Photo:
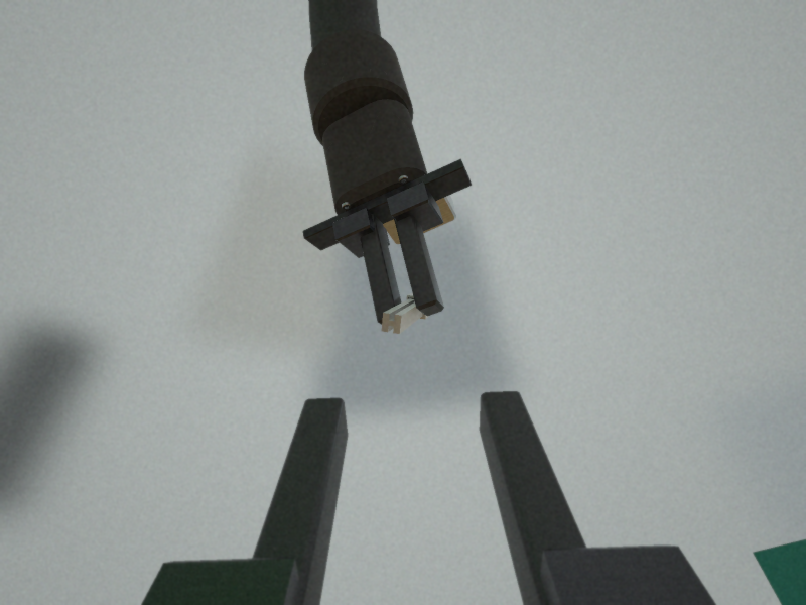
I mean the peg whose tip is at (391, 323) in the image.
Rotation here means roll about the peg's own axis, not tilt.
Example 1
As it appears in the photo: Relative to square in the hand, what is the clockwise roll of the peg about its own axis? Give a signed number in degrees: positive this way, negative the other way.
28

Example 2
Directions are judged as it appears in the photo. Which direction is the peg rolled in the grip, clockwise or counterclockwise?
clockwise

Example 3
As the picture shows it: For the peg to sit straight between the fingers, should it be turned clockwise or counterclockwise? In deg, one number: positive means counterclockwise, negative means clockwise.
28

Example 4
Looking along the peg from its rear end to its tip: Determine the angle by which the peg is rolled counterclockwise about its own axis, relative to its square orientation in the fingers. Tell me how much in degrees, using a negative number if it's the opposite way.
28

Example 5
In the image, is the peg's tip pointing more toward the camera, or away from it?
toward
